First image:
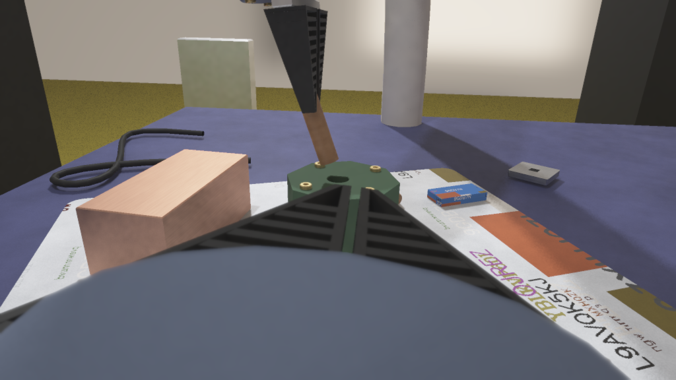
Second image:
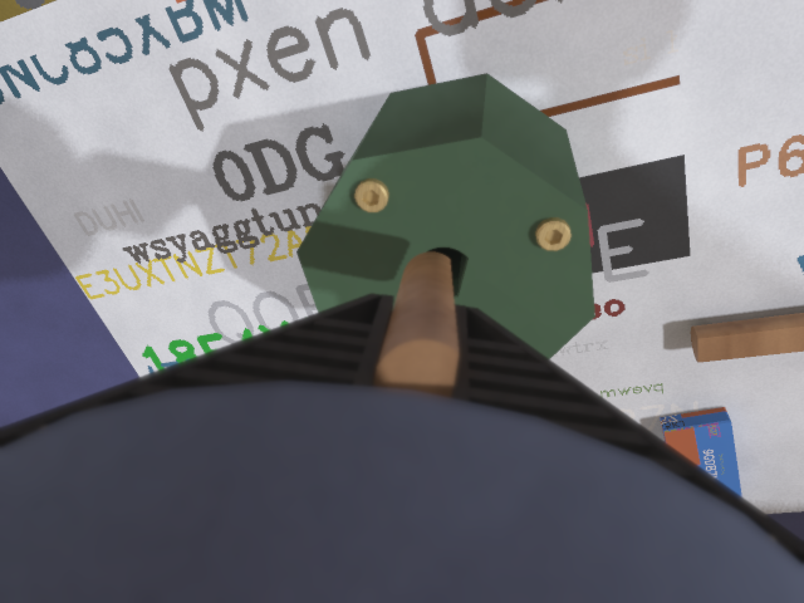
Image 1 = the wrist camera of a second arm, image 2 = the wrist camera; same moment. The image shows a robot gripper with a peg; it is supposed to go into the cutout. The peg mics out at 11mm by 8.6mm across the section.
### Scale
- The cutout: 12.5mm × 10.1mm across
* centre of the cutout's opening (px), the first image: [338, 178]
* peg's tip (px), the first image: [329, 161]
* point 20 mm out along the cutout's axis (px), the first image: [338, 145]
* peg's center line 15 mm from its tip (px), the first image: [320, 136]
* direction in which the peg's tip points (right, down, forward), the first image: [0.31, 0.91, 0.29]
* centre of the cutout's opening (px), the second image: [443, 273]
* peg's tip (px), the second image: [430, 279]
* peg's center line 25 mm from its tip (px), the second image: [428, 314]
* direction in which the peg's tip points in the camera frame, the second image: [0.06, -0.25, 0.96]
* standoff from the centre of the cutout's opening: 10.9 mm
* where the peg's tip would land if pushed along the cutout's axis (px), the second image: [435, 252]
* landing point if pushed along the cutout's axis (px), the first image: [329, 179]
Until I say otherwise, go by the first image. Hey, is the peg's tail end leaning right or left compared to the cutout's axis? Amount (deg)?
19° left
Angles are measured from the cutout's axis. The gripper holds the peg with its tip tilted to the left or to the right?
The tip is tilted to the right.
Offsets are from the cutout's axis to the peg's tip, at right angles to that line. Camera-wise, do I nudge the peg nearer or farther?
farther
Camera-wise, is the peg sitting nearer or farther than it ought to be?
nearer
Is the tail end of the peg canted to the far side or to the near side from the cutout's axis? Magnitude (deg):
4° to the far side
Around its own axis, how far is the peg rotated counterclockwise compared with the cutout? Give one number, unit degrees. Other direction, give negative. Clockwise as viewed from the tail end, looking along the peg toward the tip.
4
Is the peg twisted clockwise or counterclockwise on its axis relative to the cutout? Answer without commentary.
counterclockwise
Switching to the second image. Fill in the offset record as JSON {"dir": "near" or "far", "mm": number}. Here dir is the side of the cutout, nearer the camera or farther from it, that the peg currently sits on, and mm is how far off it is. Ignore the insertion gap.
{"dir": "near", "mm": 4.8}
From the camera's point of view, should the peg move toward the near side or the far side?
Toward the far side.
